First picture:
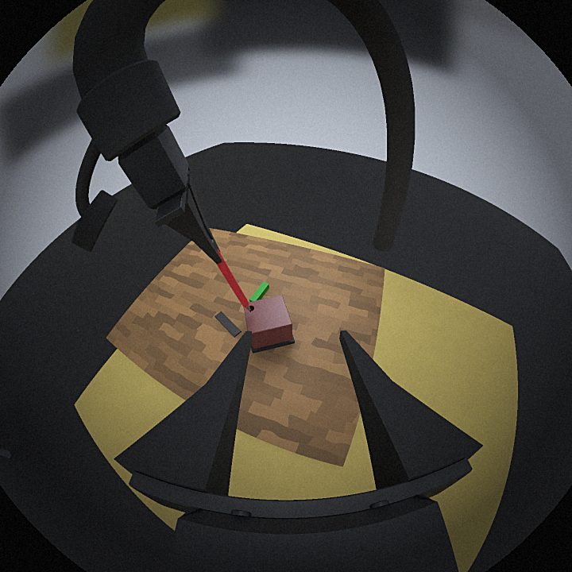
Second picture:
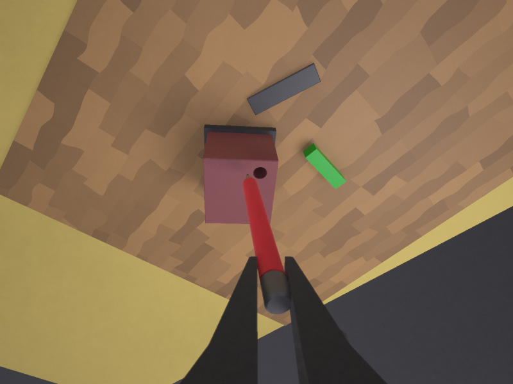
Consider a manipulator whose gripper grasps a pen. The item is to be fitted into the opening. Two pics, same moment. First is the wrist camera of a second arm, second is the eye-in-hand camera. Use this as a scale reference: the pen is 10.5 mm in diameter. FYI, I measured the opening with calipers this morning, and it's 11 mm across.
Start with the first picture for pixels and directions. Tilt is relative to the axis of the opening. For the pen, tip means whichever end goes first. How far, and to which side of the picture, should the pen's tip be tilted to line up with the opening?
12° to the left
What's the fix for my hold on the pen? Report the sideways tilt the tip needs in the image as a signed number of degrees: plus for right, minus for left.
-12°
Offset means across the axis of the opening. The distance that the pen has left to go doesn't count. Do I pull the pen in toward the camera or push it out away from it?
Push it out away from the camera, 10.2 mm.
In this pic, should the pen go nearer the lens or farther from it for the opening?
Farther
